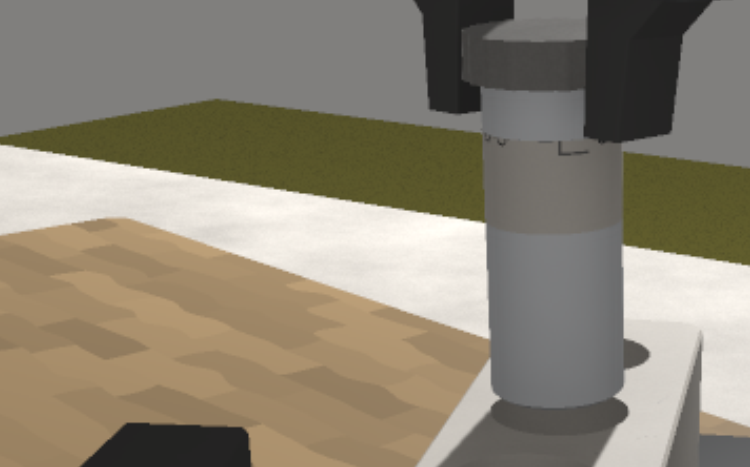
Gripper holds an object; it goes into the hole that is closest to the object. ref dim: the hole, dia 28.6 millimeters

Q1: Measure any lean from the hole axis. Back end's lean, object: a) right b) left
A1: b
